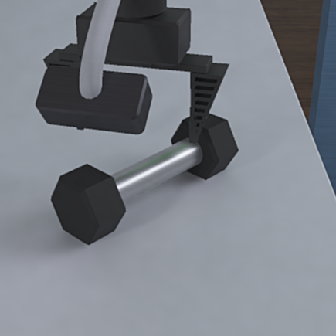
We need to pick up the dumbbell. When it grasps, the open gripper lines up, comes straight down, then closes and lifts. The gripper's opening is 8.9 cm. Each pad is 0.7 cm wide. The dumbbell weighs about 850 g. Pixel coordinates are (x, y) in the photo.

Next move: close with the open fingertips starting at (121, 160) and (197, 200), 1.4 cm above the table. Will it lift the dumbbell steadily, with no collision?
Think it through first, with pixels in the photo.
Way in: clear.
The fingers overlap it by 2.2 cm from their tips.
Width at the pads: 2.3 cm
Once gripped, the pads press on it head-on.
Weight: about 850 g
Center of mass: (150, 172), 0.8 cm horizontally from the middle of where it's gripped
The pads can hold that.
Answer: Yes
